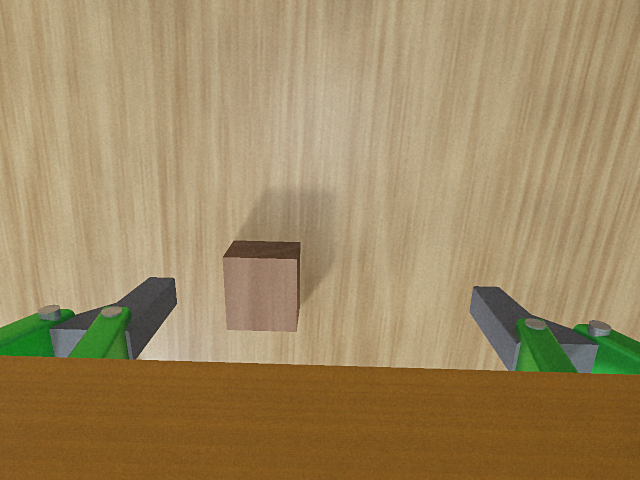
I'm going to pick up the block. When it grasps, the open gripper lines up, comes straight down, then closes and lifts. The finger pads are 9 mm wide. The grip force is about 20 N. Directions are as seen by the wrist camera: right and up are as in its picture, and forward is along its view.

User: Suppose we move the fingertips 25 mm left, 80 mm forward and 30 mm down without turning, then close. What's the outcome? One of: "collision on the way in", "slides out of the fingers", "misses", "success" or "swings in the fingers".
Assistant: misses
